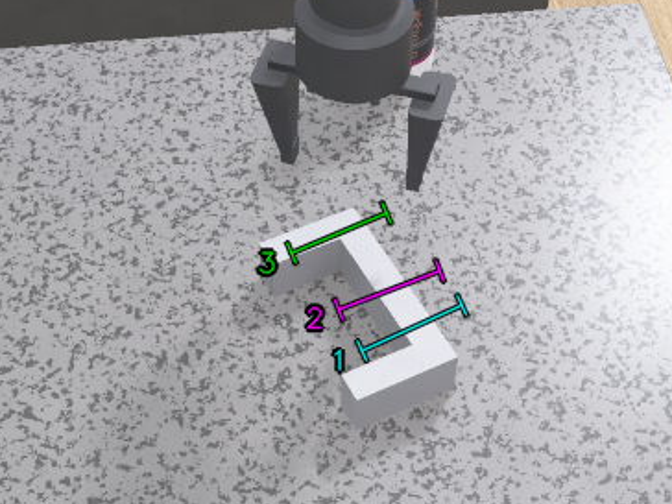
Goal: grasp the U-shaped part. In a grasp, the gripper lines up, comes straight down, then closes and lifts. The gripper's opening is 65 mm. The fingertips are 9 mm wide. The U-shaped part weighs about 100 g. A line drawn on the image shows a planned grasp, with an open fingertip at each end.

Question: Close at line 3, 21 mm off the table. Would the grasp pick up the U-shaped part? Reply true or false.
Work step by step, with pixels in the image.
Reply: Open fingertips: [291, 253] and [386, 213]
Way in: a finger hits the U-shaped part at [285, 254].
Answer: false
